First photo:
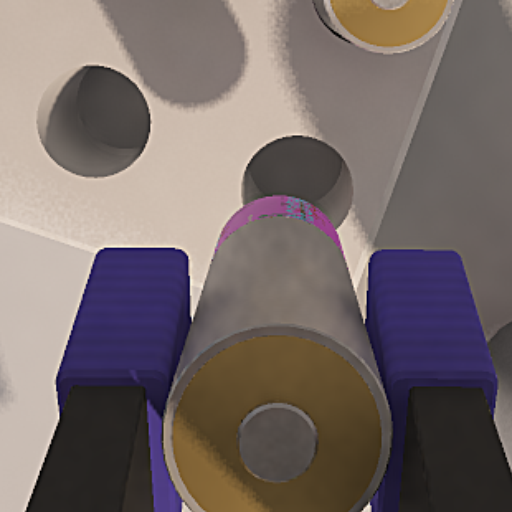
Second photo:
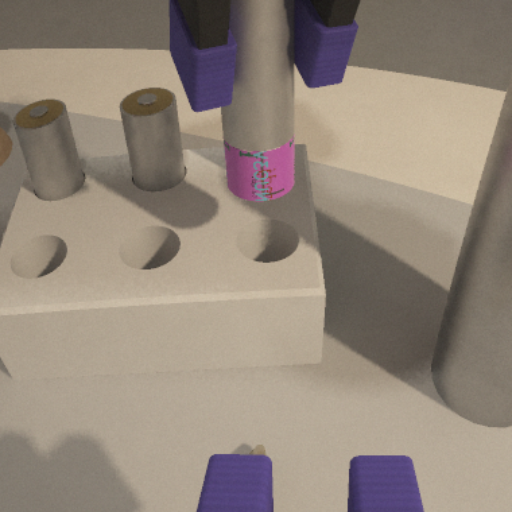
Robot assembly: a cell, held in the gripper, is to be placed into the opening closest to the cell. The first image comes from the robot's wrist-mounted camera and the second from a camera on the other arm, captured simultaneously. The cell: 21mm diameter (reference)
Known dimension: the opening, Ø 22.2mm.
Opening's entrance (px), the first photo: (297, 191)
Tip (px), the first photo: (279, 258)
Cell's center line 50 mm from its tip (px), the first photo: (278, 362)
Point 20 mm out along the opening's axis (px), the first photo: (298, 214)
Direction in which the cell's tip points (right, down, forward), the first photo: [-0.02, -0.08, 1.00]
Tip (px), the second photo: (260, 181)
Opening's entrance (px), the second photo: (267, 240)
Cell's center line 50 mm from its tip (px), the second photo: (254, 34)
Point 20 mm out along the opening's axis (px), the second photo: (266, 196)
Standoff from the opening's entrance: 3.1 cm
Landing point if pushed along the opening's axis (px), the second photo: (263, 251)
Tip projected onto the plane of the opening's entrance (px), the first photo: (280, 214)
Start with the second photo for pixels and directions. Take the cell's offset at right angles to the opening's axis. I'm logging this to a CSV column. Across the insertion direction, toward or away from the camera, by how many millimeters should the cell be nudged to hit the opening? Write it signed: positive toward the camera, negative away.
-6
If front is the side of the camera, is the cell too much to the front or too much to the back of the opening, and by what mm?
Too much to the front, 6 mm.
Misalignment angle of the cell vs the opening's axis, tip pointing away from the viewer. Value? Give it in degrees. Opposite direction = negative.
-3
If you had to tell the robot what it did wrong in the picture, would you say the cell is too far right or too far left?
I'd say it's too far left.
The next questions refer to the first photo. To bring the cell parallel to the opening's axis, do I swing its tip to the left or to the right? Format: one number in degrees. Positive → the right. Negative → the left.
0
